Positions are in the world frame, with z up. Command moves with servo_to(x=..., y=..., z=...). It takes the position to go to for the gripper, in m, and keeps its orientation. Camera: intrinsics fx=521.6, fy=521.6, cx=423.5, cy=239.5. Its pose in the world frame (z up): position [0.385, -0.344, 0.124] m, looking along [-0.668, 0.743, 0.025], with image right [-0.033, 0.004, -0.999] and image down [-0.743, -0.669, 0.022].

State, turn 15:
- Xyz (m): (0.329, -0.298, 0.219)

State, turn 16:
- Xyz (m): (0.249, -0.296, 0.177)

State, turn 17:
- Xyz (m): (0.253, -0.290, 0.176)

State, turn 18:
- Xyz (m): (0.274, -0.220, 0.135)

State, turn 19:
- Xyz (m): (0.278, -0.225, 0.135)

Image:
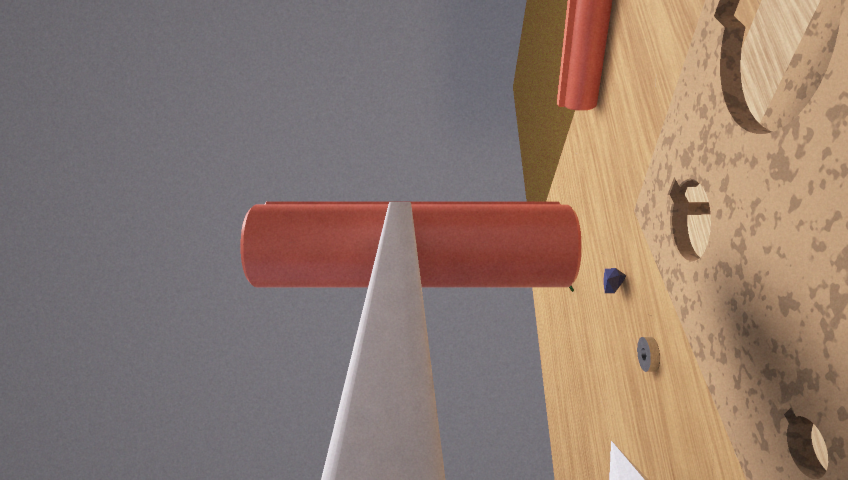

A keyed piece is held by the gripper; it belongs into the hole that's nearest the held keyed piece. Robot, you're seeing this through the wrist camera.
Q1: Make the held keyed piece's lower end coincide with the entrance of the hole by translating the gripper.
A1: servo_to(x=0.279, y=-0.215, z=0.096)
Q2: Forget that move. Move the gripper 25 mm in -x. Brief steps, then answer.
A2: Now at (0.278, -0.225, 0.135)
Move by (-0.025, 0.000, 0.000)
x: 0.278 - 0.025 = 0.253
y: -0.225 + 0.000 = -0.225
z: 0.135 + 0.000 = 0.135
Answer: servo_to(x=0.253, y=-0.225, z=0.135)
